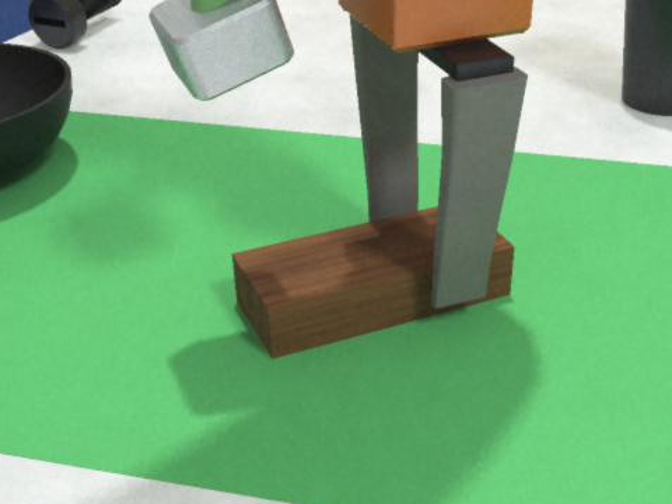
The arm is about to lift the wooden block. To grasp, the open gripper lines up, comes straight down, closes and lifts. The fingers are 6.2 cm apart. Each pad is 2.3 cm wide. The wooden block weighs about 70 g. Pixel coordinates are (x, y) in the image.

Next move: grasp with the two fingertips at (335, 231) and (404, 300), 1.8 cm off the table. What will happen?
It's held firmly, and lifts cleanly.
